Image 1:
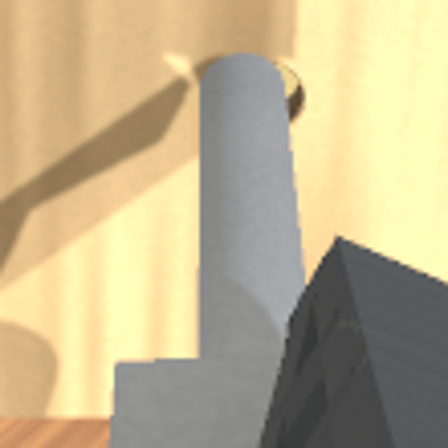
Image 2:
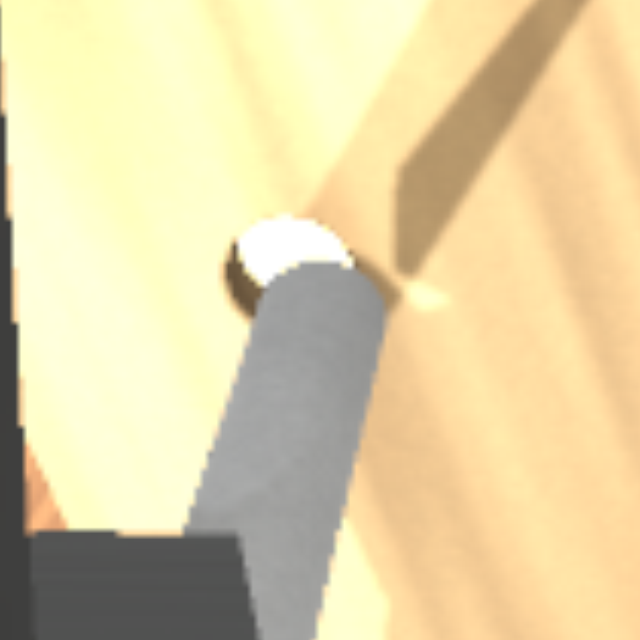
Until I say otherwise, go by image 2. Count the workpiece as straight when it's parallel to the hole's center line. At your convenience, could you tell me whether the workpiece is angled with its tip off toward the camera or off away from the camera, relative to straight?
Toward

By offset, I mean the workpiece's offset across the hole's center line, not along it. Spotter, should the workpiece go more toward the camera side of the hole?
Yes

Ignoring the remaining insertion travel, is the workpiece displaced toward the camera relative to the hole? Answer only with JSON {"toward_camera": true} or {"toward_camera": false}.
{"toward_camera": false}

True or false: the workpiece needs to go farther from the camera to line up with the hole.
False

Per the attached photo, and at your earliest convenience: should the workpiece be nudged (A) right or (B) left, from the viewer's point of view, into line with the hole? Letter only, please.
B

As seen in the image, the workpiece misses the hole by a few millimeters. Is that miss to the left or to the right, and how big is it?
To the right, 2.5 mm

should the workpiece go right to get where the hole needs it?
no
